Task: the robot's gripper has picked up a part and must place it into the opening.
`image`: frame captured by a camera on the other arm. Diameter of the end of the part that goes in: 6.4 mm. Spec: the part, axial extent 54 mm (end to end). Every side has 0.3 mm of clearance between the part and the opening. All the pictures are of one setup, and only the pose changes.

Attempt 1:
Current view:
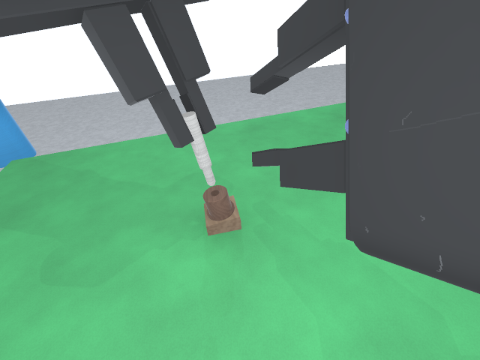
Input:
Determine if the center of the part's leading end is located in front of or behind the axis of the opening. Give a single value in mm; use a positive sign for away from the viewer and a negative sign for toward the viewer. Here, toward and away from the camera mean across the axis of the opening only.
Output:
-0.1
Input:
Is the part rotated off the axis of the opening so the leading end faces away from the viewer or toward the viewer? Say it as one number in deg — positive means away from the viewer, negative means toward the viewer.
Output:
0
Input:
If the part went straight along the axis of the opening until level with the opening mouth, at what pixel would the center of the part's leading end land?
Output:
(215, 193)
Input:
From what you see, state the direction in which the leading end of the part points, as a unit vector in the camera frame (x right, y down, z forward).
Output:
[0.18, 0.78, 0.60]
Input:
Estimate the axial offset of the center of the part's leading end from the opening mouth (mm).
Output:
9.1

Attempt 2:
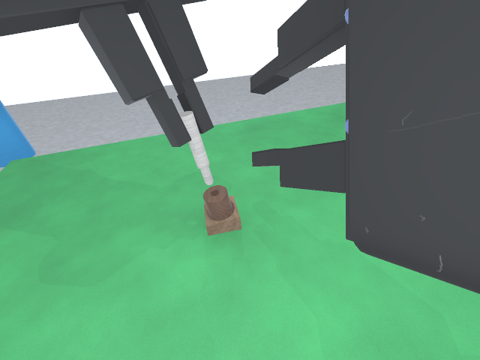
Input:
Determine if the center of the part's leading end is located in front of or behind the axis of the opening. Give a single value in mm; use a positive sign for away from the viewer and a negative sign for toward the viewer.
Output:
+1.0
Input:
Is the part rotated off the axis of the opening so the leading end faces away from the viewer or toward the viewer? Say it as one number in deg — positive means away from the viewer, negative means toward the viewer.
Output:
0
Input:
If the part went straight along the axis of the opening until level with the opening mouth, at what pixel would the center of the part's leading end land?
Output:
(213, 192)
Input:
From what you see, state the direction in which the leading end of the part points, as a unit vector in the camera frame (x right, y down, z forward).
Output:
[0.18, 0.78, 0.60]
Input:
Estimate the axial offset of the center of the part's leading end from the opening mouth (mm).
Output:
9.4

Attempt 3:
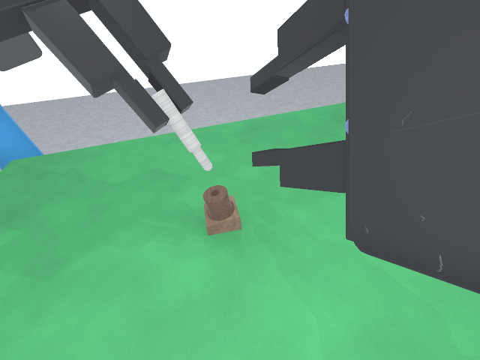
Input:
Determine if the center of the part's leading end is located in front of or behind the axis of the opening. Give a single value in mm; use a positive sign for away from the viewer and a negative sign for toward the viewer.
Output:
-8.0
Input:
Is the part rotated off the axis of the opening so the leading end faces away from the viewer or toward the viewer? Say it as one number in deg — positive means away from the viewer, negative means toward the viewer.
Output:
-11
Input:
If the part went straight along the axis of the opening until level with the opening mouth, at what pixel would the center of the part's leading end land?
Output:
(219, 198)
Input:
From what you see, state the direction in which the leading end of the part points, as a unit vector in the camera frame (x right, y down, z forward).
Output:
[0.48, 0.75, 0.46]
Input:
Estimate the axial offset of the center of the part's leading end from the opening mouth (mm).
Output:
27.1

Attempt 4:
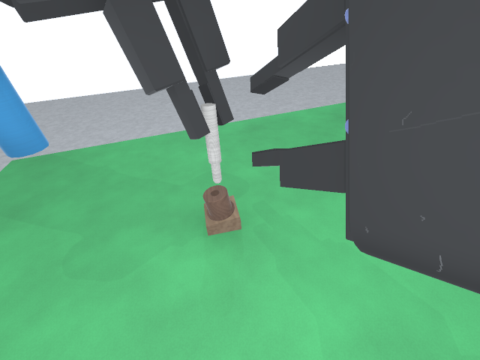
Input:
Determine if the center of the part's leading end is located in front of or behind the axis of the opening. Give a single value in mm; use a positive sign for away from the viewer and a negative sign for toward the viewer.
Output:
-3.8
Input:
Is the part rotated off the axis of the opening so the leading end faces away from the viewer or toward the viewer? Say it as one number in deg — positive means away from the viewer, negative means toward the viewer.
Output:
-4
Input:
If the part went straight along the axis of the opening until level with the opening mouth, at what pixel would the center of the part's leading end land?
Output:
(221, 194)
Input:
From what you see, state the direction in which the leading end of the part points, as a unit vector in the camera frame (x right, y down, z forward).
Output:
[0.05, 0.85, 0.52]
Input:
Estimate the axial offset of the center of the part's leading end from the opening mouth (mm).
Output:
12.0

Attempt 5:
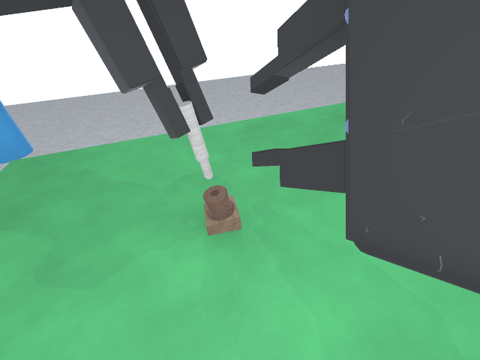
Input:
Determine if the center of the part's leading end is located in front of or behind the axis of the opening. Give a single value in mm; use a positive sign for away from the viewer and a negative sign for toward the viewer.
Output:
0.0
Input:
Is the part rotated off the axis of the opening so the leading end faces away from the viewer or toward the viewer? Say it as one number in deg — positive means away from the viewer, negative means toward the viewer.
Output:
0
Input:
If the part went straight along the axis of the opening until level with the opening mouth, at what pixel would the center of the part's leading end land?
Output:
(214, 193)
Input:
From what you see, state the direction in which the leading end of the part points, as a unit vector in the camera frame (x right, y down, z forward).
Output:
[0.18, 0.78, 0.60]
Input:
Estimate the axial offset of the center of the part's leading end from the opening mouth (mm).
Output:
15.3

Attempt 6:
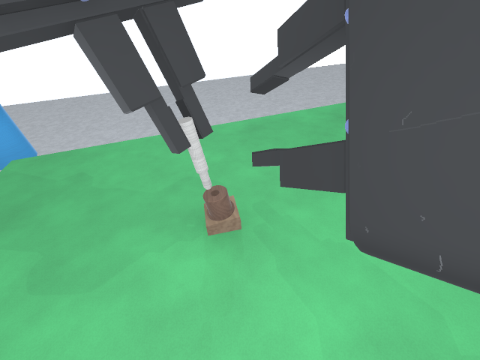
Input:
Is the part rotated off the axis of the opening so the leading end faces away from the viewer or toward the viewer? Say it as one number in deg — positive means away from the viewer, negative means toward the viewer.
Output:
+1
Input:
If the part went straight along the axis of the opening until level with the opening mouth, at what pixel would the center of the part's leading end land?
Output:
(210, 194)
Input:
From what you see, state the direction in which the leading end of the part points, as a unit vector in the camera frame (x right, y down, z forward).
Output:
[0.17, 0.77, 0.62]
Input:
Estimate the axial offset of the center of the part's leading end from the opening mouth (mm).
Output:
6.6

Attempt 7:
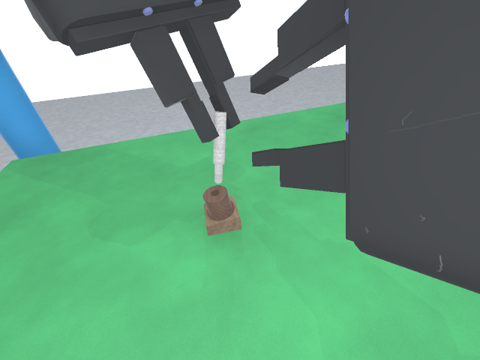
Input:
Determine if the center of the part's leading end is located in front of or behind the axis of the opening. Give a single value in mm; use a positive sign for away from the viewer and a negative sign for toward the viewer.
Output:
+8.5
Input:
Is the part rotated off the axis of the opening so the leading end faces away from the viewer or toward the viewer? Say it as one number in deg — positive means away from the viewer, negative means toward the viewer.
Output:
-11
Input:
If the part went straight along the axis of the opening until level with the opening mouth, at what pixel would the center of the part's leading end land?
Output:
(218, 184)
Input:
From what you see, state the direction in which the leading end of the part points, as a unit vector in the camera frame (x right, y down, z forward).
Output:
[-0.07, 0.92, 0.38]
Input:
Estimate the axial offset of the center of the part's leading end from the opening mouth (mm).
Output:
2.1

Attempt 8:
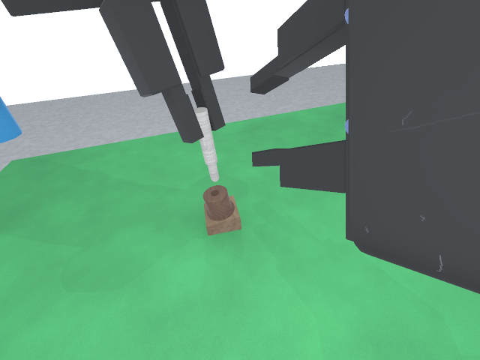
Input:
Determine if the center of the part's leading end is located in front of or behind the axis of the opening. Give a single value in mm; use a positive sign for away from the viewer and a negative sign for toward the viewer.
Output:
+2.2
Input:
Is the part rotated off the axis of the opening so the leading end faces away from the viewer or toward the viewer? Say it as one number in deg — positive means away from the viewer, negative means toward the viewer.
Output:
+4
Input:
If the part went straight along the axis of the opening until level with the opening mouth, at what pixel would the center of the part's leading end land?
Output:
(218, 189)
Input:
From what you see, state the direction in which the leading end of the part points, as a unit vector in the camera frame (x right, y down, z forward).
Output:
[0.10, 0.76, 0.64]
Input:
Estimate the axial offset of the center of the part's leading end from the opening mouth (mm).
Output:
10.0
